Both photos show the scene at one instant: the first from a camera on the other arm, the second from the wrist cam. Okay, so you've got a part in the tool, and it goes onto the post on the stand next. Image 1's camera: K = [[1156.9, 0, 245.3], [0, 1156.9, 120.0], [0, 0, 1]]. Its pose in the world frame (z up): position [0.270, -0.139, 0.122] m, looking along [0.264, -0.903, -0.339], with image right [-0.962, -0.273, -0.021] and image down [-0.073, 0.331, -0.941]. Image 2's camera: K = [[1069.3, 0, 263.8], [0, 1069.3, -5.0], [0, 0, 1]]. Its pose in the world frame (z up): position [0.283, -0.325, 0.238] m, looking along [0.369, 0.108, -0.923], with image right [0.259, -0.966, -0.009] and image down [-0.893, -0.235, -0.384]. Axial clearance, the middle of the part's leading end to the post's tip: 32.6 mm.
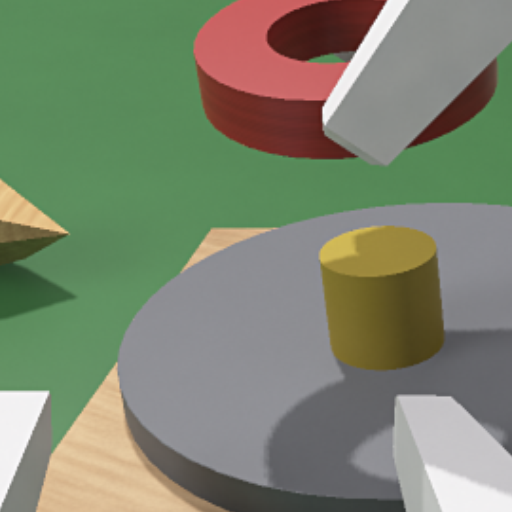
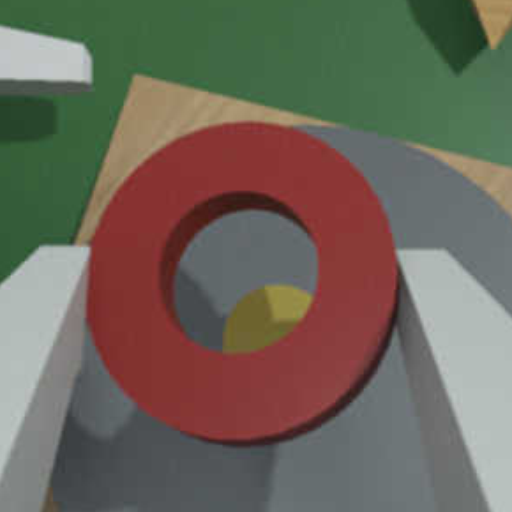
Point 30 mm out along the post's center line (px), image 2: (284, 302)
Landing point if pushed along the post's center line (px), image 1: (368, 265)

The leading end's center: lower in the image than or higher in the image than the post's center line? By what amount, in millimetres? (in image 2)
Higher, 2.1 mm

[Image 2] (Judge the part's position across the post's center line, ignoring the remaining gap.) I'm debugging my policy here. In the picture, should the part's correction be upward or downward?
Downward
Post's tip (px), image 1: (377, 250)
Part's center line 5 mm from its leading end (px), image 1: (345, 56)

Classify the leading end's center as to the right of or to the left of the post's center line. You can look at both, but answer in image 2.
Left
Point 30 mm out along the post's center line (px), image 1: (359, 87)
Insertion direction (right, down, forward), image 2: [-0.02, 0.49, 0.87]
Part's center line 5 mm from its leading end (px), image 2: (243, 277)
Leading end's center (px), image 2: (248, 285)

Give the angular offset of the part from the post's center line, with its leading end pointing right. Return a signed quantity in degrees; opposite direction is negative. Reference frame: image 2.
10

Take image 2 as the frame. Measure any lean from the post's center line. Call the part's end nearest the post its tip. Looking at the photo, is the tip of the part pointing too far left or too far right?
It's pointing too far right.

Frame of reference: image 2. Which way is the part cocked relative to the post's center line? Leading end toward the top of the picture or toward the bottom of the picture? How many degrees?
0 degrees
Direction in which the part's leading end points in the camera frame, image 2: [0.16, 0.47, 0.87]
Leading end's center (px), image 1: (347, 84)
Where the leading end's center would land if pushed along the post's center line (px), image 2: (247, 329)
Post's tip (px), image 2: (278, 340)

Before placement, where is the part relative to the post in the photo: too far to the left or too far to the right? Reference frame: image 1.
It's too far to the left.

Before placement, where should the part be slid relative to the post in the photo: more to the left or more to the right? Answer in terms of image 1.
It should be slid more to the right.

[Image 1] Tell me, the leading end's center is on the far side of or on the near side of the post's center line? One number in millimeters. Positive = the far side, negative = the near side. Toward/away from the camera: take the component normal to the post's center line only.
-5.9

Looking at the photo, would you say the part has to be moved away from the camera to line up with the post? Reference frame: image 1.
Yes

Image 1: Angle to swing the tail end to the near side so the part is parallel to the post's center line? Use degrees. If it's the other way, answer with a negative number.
-10

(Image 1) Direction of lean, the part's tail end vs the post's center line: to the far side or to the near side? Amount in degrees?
Near side, 10 degrees
